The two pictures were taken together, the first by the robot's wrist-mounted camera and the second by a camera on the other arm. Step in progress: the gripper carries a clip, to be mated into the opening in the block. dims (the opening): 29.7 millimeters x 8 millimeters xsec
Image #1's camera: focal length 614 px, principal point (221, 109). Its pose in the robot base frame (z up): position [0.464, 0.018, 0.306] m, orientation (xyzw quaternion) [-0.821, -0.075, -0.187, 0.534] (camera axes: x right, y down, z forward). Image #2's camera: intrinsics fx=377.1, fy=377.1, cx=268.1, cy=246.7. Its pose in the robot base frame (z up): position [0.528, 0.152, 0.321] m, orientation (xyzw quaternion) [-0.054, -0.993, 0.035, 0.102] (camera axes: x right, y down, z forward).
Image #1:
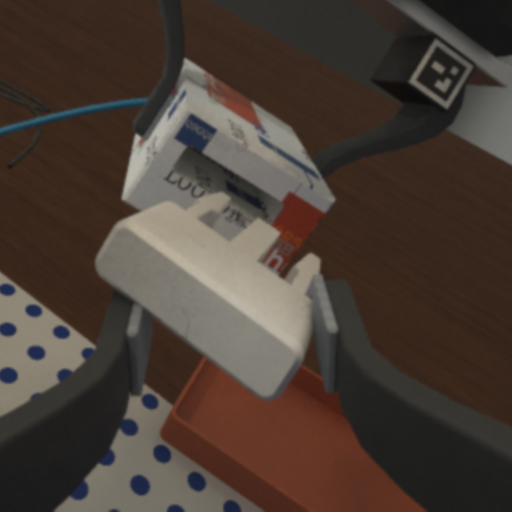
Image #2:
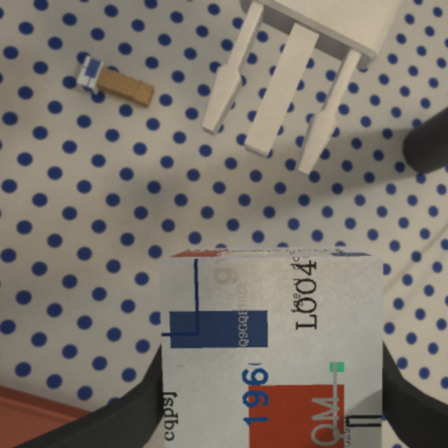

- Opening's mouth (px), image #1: (228, 187)
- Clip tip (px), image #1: (261, 238)
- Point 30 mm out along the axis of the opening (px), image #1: (241, 244)
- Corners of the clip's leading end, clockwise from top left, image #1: (220, 190), (321, 260), (303, 287), (204, 217)
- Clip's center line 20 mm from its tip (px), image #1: (239, 261)
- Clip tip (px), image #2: (255, 152)
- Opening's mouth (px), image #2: (280, 252)
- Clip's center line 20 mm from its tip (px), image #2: (290, 69)
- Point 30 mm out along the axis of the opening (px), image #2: (279, 122)
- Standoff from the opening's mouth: 23.1 mm
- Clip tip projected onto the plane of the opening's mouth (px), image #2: (256, 253)
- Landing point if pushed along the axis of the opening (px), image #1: (249, 195)
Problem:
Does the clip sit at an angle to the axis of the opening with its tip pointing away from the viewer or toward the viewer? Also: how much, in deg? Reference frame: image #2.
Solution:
Away, 1 deg
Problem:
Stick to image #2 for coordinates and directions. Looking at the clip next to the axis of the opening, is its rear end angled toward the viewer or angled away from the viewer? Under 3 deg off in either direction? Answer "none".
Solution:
none
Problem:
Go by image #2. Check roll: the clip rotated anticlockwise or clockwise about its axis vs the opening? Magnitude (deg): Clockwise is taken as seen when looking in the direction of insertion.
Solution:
Anticlockwise, 4 deg
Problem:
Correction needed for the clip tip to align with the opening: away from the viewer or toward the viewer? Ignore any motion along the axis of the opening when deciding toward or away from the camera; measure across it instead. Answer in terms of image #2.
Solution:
Away
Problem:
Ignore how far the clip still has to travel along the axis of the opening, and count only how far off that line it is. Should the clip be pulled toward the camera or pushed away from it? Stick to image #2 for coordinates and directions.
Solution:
pushed
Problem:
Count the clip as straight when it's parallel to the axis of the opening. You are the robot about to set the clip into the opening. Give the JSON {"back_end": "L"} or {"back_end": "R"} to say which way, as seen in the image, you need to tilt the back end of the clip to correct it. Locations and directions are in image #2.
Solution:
{"back_end": "L"}
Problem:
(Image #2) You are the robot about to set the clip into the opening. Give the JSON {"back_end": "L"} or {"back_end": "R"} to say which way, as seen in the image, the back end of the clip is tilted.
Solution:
{"back_end": "R"}
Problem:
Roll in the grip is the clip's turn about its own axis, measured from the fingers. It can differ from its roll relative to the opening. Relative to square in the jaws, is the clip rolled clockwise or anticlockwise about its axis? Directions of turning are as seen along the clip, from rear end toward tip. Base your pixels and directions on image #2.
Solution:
Clockwise
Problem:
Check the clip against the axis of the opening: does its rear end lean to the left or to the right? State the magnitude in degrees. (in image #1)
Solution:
Left, 16 deg
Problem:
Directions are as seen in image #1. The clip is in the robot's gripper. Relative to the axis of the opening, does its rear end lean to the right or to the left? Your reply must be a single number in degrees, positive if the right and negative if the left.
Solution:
-16
